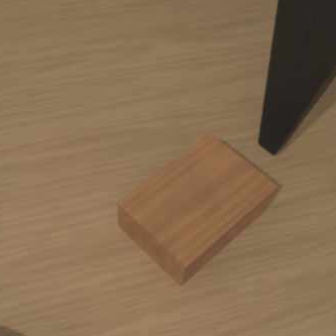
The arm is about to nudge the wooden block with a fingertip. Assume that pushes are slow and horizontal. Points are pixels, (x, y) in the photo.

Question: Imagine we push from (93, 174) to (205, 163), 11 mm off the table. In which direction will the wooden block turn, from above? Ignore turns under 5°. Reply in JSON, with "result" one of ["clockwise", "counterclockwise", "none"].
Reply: {"result": "clockwise"}

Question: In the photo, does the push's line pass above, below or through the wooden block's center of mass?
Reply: Above it

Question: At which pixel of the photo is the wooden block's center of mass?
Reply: (195, 207)

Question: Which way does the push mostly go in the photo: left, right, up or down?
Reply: right
